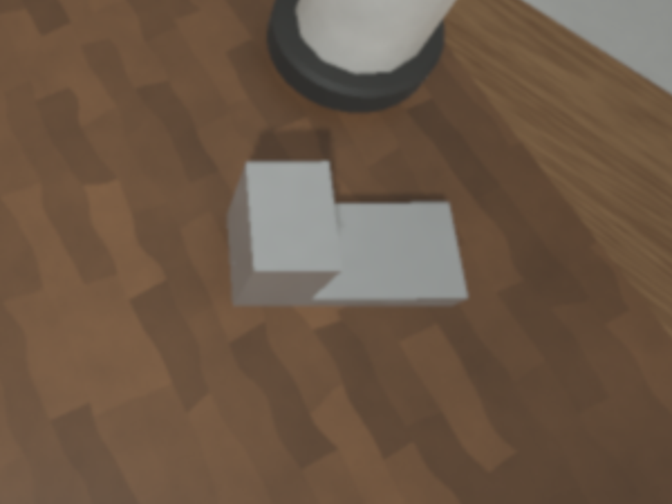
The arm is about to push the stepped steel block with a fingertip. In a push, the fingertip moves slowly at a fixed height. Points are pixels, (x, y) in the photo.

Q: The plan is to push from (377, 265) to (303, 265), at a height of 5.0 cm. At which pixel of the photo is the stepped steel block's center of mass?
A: (311, 244)

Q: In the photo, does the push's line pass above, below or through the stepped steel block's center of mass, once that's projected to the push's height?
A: Below it

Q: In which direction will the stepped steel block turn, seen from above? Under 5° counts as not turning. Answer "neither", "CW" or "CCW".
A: CW
